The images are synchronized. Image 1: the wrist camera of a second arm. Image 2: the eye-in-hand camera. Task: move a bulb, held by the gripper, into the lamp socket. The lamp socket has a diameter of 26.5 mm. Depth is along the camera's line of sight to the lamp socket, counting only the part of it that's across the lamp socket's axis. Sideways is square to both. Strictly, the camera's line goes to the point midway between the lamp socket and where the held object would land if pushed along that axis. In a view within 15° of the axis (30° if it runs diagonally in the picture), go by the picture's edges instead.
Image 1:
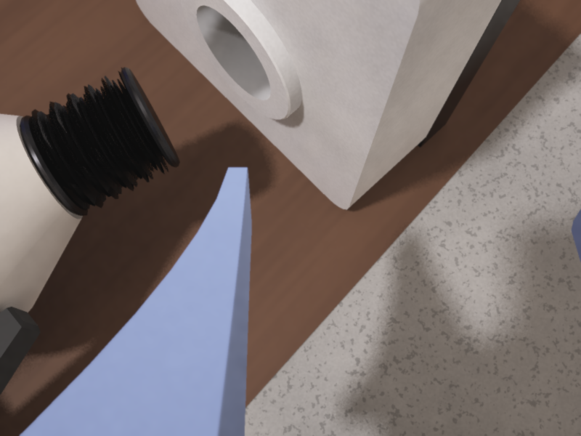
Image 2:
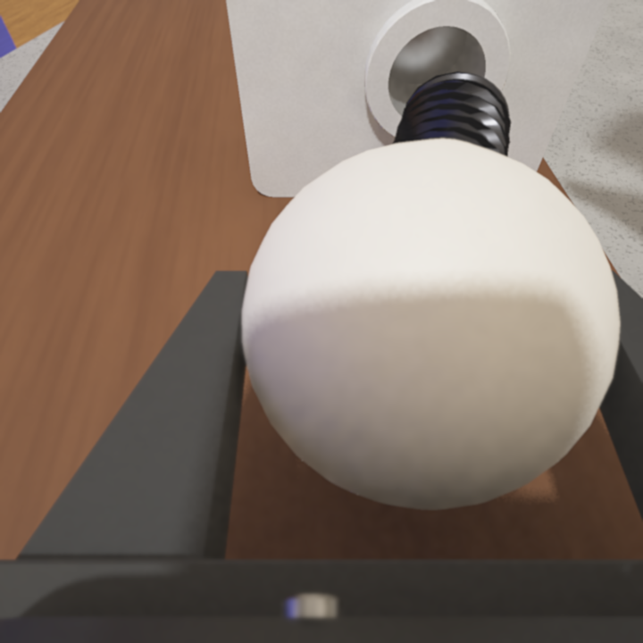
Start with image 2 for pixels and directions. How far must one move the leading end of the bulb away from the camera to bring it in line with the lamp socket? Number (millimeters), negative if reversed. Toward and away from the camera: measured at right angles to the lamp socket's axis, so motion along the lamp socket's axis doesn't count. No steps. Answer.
+1
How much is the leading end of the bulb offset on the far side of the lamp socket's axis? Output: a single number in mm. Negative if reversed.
-1
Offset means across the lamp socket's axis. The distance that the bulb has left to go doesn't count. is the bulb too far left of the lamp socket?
no
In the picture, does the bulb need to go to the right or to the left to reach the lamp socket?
It needs to go to the left.
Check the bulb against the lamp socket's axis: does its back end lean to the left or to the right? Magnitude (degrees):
Left, 16°
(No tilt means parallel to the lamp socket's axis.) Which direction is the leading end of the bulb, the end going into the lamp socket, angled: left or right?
right
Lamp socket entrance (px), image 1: [233, 54]
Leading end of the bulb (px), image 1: [155, 116]
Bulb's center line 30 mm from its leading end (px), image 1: [35, 176]
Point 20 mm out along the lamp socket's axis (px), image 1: [168, 105]
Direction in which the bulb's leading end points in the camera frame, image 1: [0.88, -0.47, 0.08]
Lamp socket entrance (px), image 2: [436, 79]
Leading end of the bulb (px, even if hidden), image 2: [454, 122]
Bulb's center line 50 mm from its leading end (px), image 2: [423, 280]
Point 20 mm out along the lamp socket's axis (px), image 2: [448, 117]
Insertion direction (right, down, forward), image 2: [0.00, -0.79, 0.61]
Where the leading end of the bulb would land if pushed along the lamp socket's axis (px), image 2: [438, 76]
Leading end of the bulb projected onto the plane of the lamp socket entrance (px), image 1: [234, 54]
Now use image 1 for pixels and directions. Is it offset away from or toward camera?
Toward
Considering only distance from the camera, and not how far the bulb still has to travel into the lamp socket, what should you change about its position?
Move it farther from the camera
